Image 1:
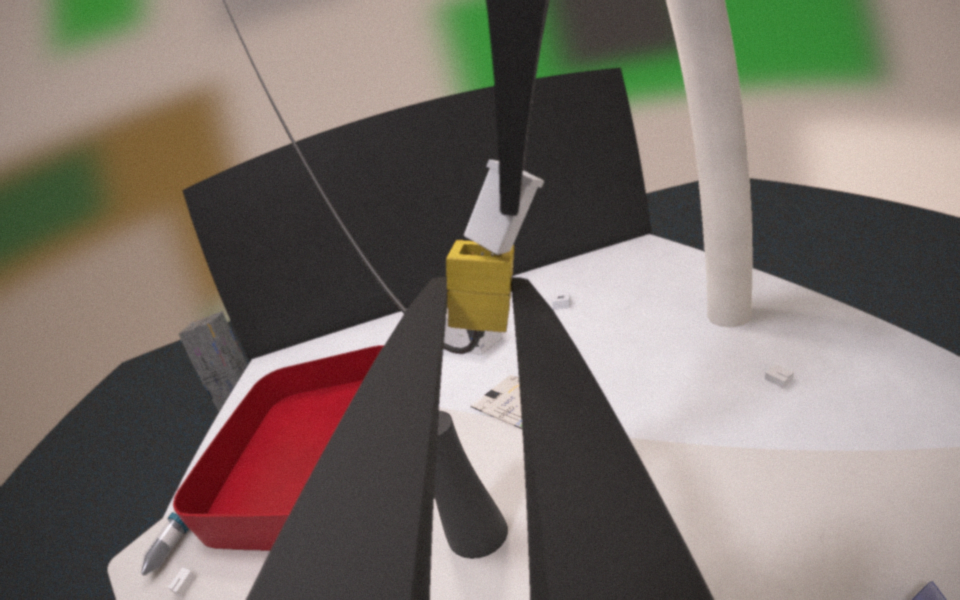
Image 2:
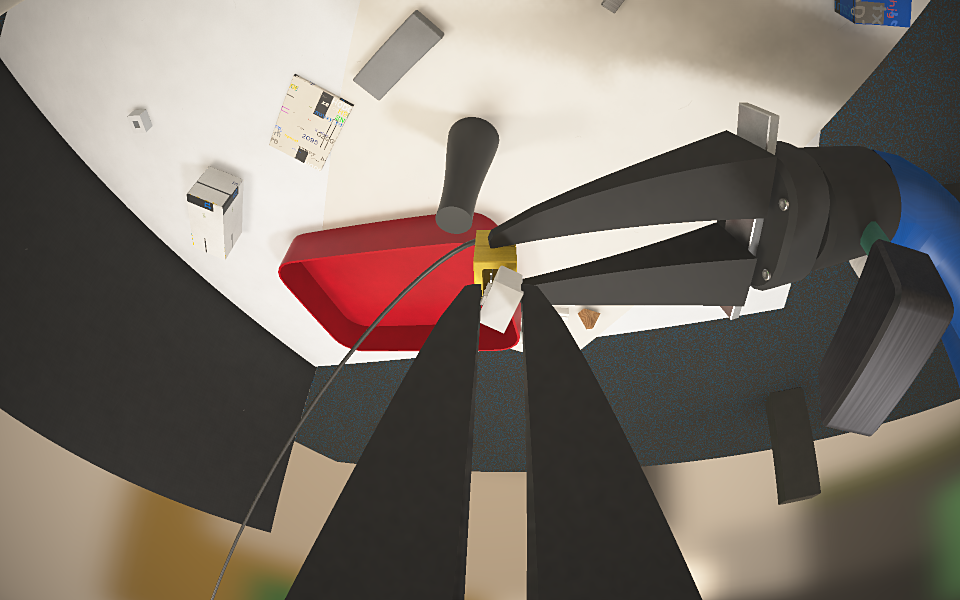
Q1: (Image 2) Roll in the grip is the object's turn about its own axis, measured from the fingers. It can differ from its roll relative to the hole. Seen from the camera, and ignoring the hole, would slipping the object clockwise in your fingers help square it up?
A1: No
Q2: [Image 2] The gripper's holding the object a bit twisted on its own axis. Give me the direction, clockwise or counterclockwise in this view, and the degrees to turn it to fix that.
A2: Counterclockwise, 24°
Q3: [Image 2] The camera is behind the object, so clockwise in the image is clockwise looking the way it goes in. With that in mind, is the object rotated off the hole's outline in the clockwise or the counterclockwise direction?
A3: It's rotated off in the clockwise direction.
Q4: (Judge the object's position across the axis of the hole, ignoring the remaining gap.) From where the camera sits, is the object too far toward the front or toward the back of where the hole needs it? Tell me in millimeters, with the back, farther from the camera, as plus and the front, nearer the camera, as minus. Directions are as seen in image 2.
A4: -1.8 mm
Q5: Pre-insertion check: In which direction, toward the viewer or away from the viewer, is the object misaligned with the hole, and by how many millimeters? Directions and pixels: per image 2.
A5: Toward the viewer, 1.8 mm
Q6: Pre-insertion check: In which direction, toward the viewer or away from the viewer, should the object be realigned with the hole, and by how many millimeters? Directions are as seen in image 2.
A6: Away from the viewer, 1.8 mm
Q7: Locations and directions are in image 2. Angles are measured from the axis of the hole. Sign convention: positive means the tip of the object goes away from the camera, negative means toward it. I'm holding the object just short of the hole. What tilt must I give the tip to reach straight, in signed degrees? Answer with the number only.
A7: -19
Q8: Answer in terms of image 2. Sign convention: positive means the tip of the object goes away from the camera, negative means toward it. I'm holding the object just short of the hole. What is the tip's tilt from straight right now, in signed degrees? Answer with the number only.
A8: 19
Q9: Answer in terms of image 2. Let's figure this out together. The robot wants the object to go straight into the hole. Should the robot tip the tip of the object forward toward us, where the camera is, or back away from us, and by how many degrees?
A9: Forward toward us, 19 degrees.
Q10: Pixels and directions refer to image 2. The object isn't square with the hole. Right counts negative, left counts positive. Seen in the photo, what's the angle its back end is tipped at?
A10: 5°
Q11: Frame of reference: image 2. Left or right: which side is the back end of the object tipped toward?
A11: Left
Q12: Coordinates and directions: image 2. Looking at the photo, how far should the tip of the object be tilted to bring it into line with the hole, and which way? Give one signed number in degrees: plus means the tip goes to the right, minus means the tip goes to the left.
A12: -5°
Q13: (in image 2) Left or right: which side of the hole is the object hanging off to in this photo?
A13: right
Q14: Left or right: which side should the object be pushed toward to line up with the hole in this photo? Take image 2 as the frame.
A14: left
